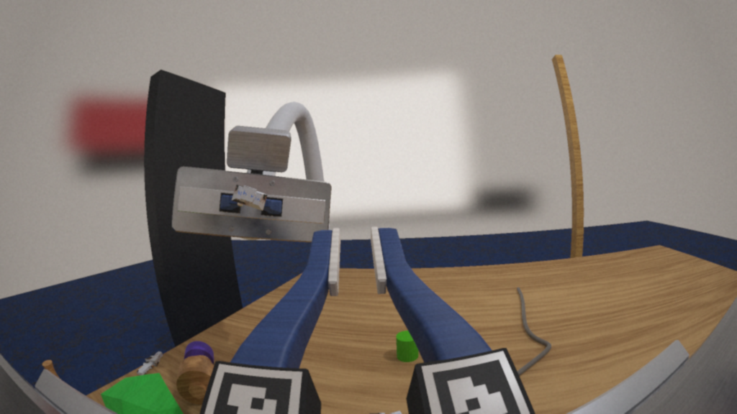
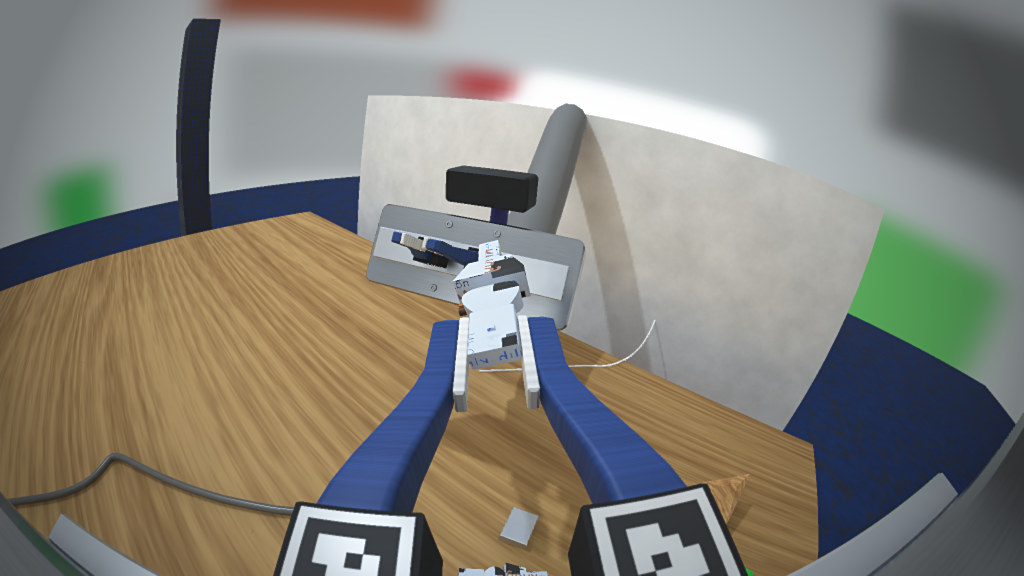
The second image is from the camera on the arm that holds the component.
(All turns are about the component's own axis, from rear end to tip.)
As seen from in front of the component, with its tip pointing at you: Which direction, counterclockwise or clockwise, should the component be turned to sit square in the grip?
Counterclockwise
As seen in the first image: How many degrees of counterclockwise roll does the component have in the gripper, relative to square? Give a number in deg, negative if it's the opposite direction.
-12
